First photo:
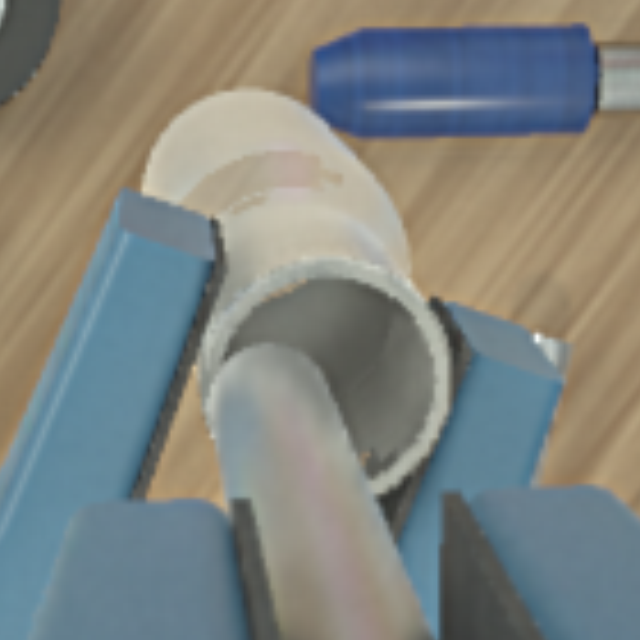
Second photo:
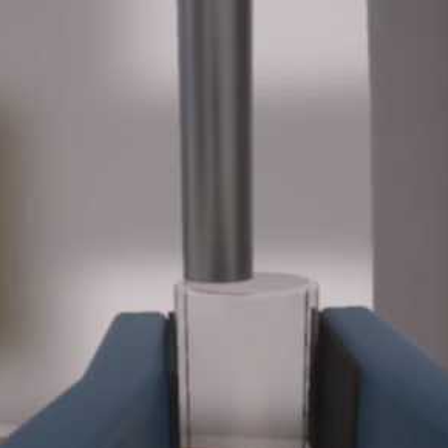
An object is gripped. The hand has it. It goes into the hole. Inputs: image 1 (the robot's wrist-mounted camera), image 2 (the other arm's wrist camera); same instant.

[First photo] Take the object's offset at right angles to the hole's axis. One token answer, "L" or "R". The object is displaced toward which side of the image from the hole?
L
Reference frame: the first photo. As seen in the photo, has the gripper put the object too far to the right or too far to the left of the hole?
It has put it too far to the left.
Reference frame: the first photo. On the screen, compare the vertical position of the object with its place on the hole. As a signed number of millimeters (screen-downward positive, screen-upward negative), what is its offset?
+1.1 mm
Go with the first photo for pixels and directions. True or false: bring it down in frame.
False
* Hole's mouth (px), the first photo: (327, 385)
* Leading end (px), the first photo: (269, 403)
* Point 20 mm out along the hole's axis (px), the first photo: (352, 445)
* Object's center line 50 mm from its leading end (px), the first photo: (325, 595)
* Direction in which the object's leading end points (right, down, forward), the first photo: [-0.03, -0.31, 0.95]
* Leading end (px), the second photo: (218, 277)
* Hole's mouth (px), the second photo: (245, 281)
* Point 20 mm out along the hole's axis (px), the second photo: (245, 123)
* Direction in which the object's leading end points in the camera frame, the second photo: [0.03, 0.96, 0.28]
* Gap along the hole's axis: 0.11 cm
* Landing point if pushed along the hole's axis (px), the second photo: (218, 285)
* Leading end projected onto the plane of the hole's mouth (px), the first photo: (268, 400)
